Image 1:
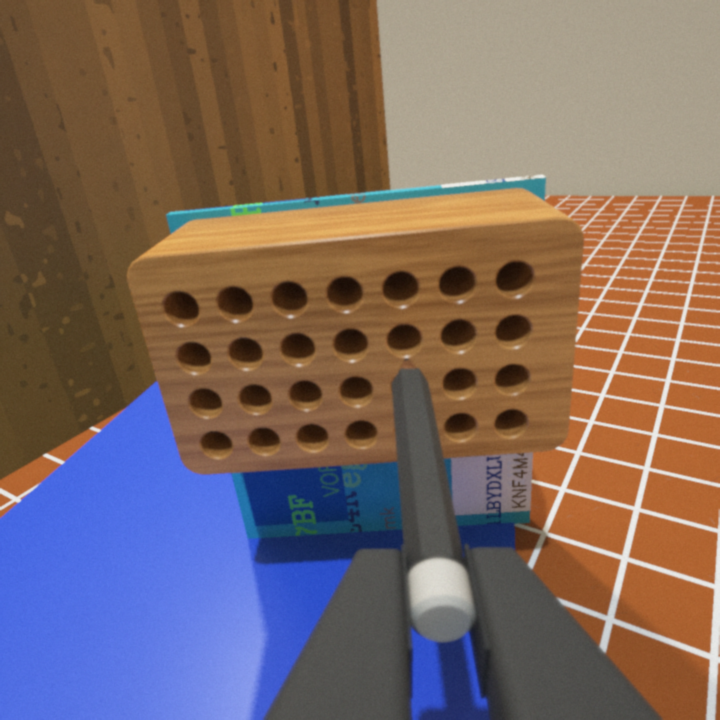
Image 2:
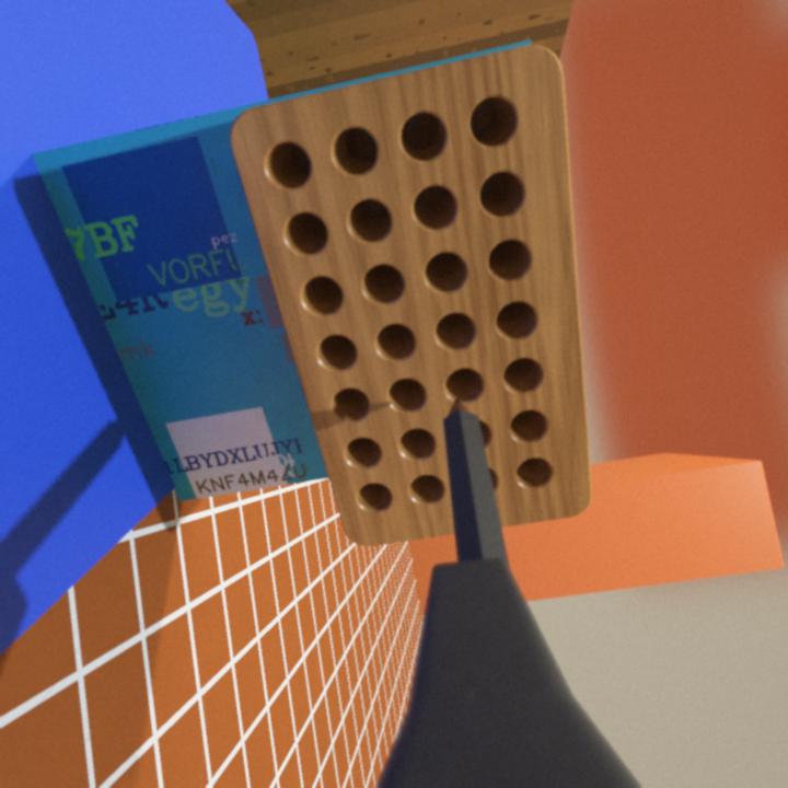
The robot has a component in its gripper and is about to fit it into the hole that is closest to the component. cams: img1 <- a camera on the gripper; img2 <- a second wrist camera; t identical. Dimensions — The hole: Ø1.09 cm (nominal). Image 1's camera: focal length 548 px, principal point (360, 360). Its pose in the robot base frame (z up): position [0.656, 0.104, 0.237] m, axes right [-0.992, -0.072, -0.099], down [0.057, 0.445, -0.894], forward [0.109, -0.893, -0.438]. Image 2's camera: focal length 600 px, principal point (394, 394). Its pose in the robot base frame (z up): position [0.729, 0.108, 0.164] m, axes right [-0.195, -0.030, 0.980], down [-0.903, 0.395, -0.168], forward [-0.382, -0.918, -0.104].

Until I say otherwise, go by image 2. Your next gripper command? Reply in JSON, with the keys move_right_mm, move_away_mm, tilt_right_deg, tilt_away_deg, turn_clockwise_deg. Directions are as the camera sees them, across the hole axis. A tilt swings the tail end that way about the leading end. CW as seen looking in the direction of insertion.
{"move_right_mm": 2.7, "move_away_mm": 0.0, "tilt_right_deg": 0, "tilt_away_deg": 0, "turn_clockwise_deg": 0}
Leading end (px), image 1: (406, 359)
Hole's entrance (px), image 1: (404, 340)
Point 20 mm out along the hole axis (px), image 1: (408, 370)
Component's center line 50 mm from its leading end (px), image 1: (420, 459)
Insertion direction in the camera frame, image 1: [0.02, -0.44, 0.90]
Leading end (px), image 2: (457, 400)
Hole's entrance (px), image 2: (464, 386)
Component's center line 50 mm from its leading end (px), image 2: (474, 511)
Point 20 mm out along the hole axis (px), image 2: (470, 419)
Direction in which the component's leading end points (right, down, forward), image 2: [0.02, -0.45, 0.89]
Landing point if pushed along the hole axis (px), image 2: (455, 388)
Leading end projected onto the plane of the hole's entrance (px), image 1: (405, 348)
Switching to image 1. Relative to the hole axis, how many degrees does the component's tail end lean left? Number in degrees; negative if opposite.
0
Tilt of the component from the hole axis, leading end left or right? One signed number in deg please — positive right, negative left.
0
